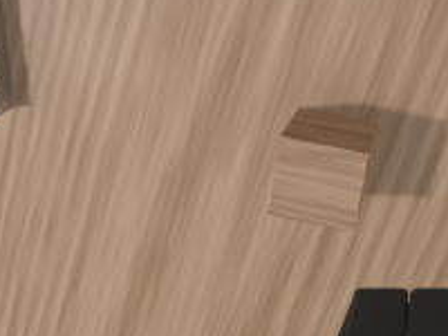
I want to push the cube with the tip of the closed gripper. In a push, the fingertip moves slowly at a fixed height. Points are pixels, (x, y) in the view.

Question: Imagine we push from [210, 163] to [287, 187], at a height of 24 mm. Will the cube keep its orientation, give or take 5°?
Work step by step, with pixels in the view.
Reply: In the view, it goes mostly right.
The center of mass is at [325, 167]. Projected to the push's height, it's at [321, 177].
The push's line passes below the center of mass.
Pushing right, below the center of mass, turns it counterclockwise.
Answer: No
